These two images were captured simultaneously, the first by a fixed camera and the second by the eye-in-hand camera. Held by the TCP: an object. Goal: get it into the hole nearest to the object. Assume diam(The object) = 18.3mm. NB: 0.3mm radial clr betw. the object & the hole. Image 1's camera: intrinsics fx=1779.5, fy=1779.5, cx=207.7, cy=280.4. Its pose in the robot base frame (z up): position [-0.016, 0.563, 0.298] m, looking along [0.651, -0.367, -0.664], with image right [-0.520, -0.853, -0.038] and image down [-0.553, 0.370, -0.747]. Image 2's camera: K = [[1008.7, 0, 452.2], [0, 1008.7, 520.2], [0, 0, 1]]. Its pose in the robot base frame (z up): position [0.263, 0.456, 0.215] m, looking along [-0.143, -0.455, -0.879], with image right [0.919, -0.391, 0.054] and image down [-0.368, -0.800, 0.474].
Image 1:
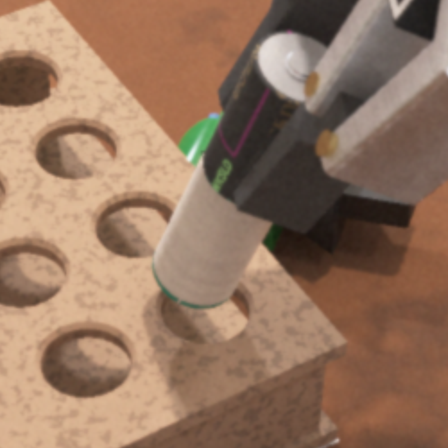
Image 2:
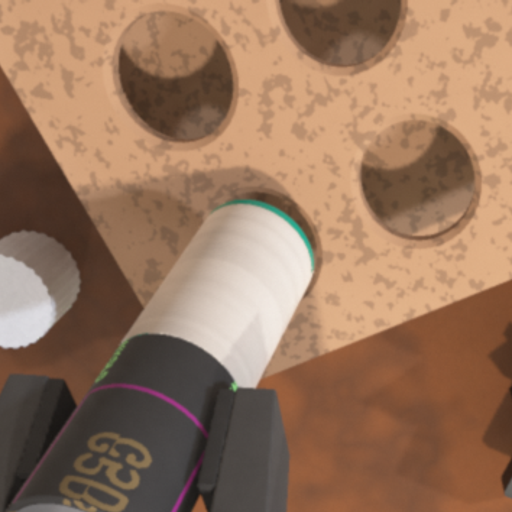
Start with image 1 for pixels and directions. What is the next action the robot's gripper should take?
Swing the object's tail end 17° left and 6° farther from the camera, pivoting on its tip. Shift the object 3 mm right and 1 mm closer to the camera. Then push it straight in.
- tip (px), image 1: (193, 274)
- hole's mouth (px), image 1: (205, 306)
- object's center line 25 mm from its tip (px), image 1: (231, 201)
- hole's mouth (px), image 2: (259, 251)
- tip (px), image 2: (258, 251)
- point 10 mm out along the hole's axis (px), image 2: (246, 269)
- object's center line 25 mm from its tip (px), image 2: (202, 345)
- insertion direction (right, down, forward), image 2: [0.04, -0.51, 0.86]
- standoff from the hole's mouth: 9 mm
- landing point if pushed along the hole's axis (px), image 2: (269, 236)
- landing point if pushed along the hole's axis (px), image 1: (192, 301)
